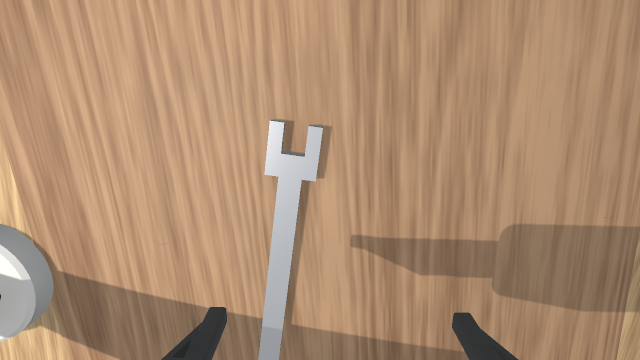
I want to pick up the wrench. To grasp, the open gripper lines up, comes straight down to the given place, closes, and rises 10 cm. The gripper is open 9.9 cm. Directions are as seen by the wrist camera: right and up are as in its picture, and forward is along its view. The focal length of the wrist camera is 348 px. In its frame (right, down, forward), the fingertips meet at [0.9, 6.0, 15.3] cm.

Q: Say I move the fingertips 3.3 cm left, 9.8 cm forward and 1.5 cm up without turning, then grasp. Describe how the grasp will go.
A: It's held firmly, and lifts cleanly.

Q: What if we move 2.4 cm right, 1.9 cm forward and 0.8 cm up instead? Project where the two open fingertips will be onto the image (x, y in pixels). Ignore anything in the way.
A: [284, 283] and [485, 287]

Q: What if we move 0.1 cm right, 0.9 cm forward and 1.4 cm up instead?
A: [233, 277] and [447, 281]

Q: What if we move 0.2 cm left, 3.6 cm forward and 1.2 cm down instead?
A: [241, 311] and [424, 315]

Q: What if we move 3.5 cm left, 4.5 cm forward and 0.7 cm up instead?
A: [187, 272] and [361, 276]

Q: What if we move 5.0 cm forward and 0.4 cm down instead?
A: [249, 289] and [419, 293]

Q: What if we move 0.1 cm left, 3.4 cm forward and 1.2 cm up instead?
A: [242, 268] and [426, 272]
